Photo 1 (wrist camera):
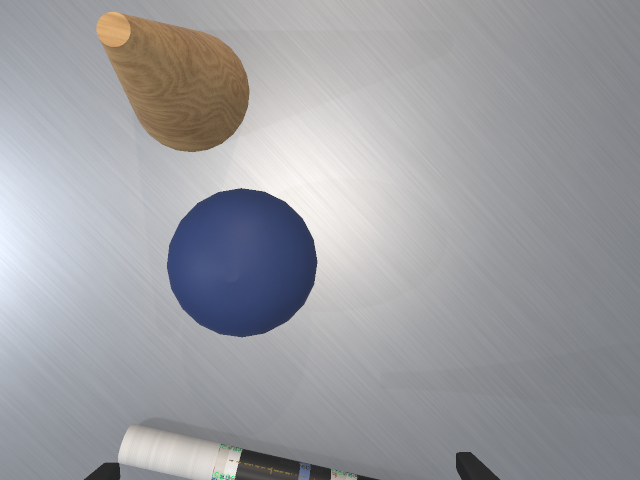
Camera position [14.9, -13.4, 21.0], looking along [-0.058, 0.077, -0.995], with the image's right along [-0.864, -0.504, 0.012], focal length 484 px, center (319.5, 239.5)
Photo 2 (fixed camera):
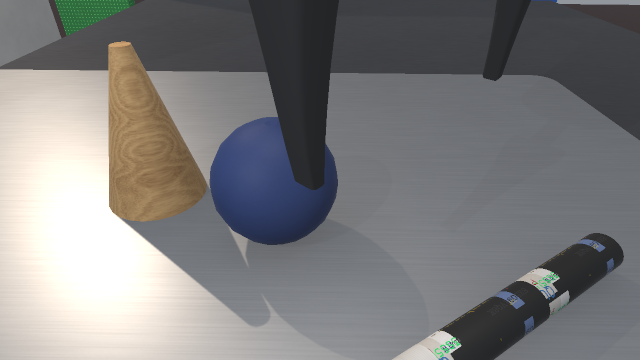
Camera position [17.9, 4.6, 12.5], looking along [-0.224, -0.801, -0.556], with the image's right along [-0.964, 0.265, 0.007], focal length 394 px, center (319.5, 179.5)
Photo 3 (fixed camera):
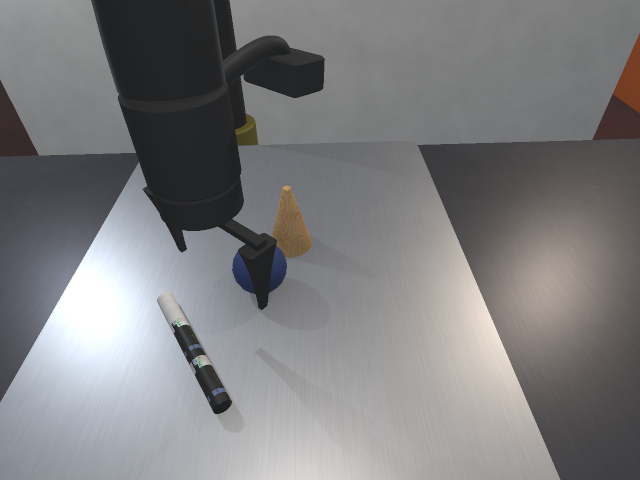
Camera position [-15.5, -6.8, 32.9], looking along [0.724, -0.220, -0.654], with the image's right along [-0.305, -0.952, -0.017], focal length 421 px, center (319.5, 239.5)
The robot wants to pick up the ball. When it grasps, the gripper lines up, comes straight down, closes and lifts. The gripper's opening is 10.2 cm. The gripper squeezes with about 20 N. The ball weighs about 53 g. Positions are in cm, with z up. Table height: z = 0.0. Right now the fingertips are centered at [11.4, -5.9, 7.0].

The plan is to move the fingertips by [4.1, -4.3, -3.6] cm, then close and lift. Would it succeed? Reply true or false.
true

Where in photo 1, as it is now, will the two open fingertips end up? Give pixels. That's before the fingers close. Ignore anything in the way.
[115, 264] and [394, 257]
